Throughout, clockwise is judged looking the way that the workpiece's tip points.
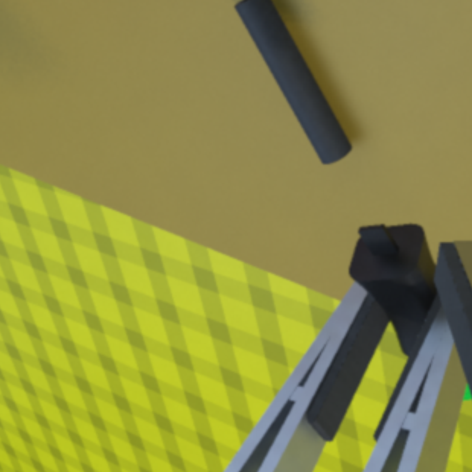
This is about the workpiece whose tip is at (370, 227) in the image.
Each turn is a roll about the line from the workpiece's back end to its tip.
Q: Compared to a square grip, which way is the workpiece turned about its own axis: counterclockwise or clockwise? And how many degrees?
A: clockwise, 13°
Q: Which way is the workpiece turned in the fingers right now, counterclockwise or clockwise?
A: clockwise
